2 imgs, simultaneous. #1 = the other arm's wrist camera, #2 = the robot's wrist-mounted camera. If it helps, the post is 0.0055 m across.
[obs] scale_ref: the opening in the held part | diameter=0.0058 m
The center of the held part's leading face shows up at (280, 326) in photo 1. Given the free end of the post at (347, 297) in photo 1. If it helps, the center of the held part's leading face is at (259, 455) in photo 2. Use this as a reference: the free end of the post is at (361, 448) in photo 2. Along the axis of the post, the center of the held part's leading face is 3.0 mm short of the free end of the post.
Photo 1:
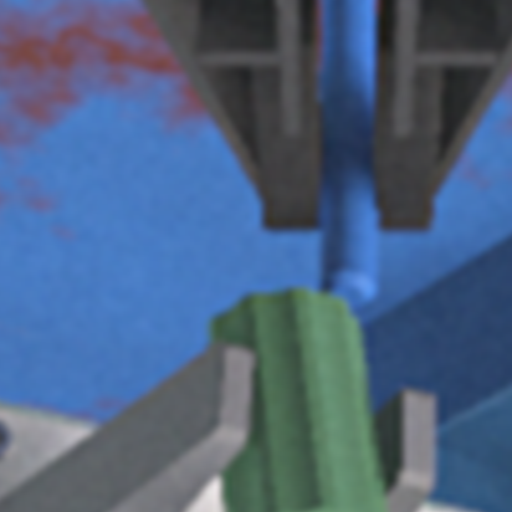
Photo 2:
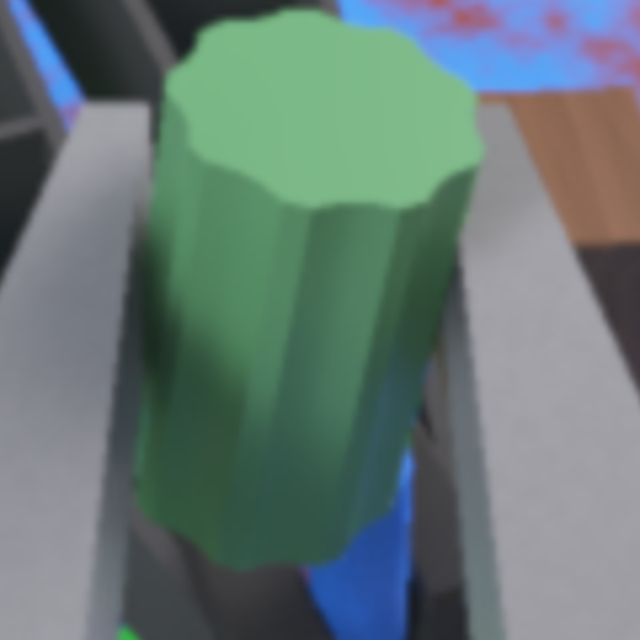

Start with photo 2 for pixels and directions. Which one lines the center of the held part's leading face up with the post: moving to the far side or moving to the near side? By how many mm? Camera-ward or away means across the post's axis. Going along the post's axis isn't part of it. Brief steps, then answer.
Photo 2: leading end at (259, 455), post at (361, 448)
Photo 1: leading end at (280, 326), post at (347, 297)
Let g be the gap along the axis, d the offset away from photo 2's camera, and s the offset to the right in photo 2
s ≈ -5.4 mm
In photo 2 it looks -0.6 mm out along the axis: 0.67 g + 0.74 d + 0.03 s = -0.6
In photo 1 it looks 2.8 mm out along the axis: 0.8 g - 0.54 d + 0.25 s = 2.8
Solving: g = 3.0 mm, d = -3.3 mm
So: 3.3 mm to the far side
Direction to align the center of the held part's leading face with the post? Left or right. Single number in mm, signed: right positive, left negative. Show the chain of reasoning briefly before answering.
Leading end at (259, 455), post at (361, 448)
Gap along the axis ≈ 3.0 mm
Pushed straight on, it lands at (259, 495)
Its miss has a component of 101.5 px left
Scale that way ≈ 18.72 px/mm
Offset = 101.5 / 18.72 = 5.4 mm
So: 5.4
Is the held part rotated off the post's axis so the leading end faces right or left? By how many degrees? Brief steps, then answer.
Leading end at (259, 455)
20 mm back along its center line: (317, 152)
If it were straight, that would be at (255, 145)
The difference has a component of 62.8 px right
At about 21.71 px/mm, that's 62.8 / 21.71 = 2.9 mm
Its back end leans asin(2.9 / 20) = 8° that way, so its leading end points left
So: 8° left
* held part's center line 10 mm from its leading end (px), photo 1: (292, 419)
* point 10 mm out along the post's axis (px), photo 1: (347, 385)
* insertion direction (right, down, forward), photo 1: [0.00, -0.75, 0.66]
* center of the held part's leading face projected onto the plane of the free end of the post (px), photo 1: (281, 301)
